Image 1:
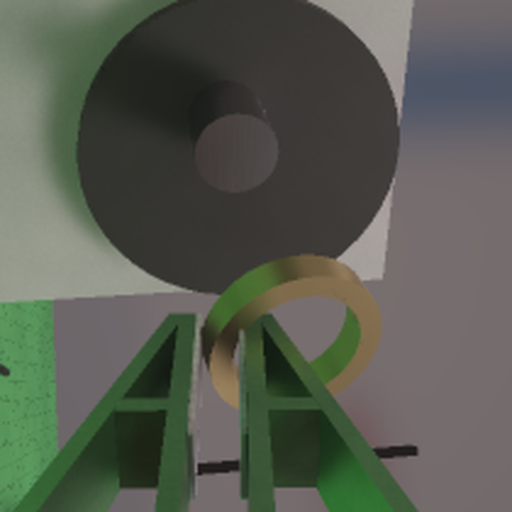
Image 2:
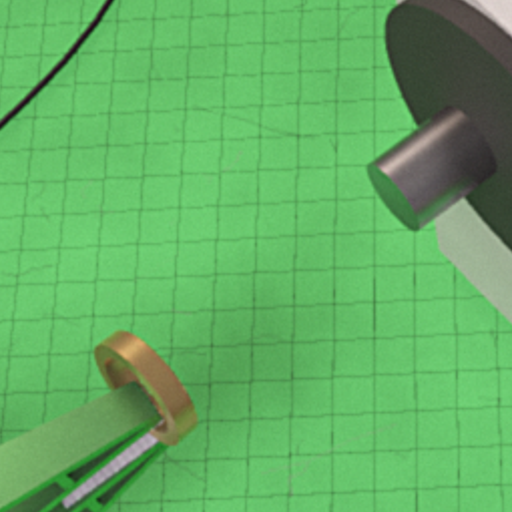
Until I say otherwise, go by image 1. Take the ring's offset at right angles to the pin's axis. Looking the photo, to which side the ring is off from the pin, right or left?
Left

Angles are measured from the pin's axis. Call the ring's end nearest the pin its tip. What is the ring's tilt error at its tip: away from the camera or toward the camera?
The tip is off by 9° toward the camera.

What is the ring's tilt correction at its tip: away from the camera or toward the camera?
The tip needs 9° away from the camera.

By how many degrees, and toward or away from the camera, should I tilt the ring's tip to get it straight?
9 degrees, away from the camera.

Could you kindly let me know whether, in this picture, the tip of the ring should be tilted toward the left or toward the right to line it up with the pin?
The tip should be tilted toward the right.

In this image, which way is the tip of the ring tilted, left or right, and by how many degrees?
Left, 7 degrees

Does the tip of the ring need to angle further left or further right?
Further right
